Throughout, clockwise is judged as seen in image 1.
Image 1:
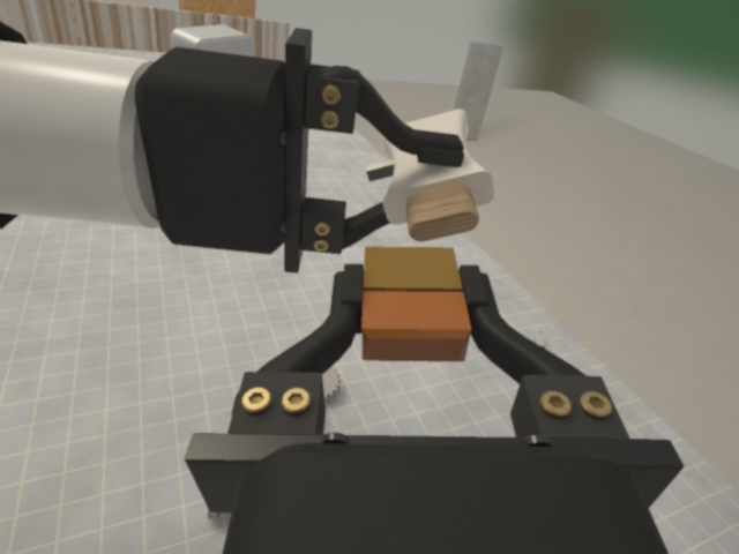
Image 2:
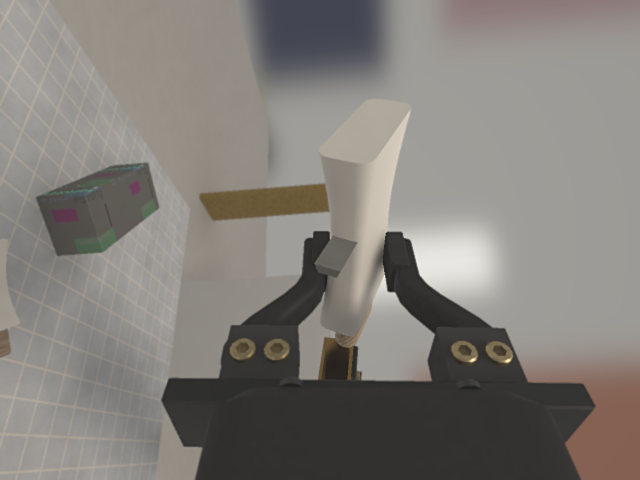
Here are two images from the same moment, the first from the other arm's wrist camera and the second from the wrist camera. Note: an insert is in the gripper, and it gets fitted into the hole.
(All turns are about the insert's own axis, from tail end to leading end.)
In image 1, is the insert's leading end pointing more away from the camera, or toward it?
Toward
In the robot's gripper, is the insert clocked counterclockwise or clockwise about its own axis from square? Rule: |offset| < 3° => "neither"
Counterclockwise
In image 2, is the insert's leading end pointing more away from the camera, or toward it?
Away
